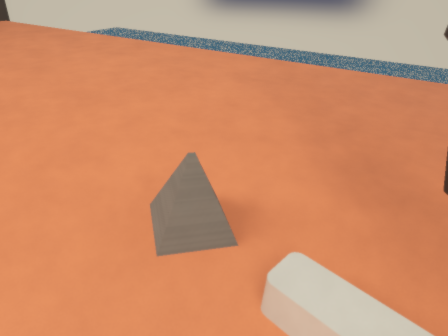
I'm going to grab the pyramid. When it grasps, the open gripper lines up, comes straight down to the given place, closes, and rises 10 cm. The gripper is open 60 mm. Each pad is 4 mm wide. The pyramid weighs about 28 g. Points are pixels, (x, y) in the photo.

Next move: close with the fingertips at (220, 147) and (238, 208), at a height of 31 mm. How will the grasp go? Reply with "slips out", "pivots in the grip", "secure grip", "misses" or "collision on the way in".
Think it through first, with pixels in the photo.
Way in: clear.
Between the pads: nothing. They close 9 mm to the side of it.
Answer: misses
